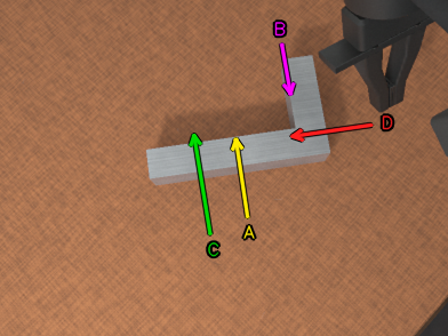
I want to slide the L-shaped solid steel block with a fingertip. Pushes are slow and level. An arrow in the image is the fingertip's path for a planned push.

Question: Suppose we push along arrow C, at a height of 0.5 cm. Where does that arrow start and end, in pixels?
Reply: From (210, 233) to (194, 135)

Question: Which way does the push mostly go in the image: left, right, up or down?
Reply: up

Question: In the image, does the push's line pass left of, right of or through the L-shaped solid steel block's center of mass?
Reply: Left of it

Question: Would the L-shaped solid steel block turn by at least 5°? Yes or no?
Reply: Yes
